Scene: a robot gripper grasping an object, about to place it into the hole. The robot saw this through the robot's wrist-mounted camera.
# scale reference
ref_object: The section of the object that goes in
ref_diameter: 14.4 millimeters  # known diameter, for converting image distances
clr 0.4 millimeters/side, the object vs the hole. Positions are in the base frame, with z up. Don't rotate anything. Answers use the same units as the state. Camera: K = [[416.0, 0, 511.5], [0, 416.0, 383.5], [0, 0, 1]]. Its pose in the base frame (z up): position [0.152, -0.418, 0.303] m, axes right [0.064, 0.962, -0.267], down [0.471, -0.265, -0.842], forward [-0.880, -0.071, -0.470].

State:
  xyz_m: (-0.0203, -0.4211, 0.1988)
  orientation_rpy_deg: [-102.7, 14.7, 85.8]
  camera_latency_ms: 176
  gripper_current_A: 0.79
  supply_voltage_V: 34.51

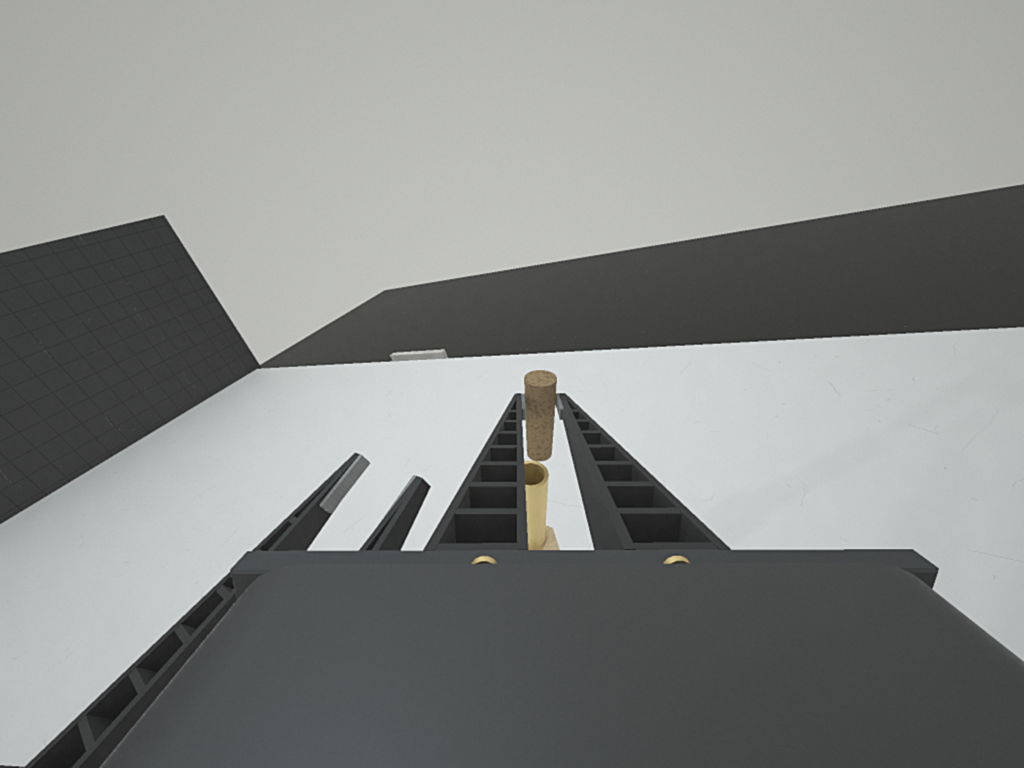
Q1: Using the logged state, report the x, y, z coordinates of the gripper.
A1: (-0.0203, -0.4211, 0.1988)
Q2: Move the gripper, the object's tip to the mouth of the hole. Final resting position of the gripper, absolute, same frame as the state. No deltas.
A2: (-0.0163, -0.4284, 0.1902)
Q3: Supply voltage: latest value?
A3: 34.51 V
